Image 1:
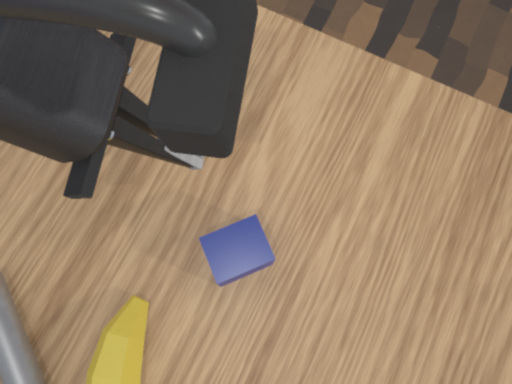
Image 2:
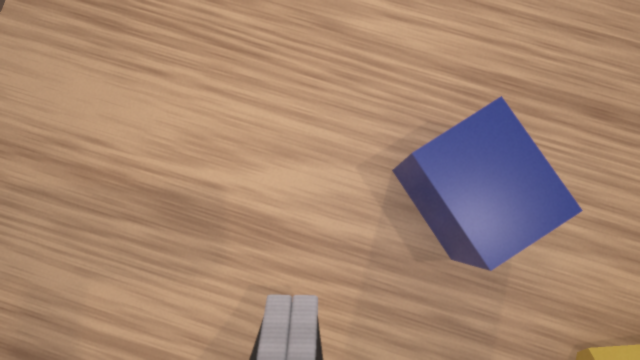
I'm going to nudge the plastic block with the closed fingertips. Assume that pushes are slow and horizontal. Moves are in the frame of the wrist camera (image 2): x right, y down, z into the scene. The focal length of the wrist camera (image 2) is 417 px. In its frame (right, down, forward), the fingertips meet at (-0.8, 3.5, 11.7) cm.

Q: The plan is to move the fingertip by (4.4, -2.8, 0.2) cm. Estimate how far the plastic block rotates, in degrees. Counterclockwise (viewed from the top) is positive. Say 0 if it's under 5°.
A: 0

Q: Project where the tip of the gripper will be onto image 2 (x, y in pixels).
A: (448, 204)

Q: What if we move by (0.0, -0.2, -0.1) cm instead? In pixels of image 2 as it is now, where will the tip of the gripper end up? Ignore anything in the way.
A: (292, 297)
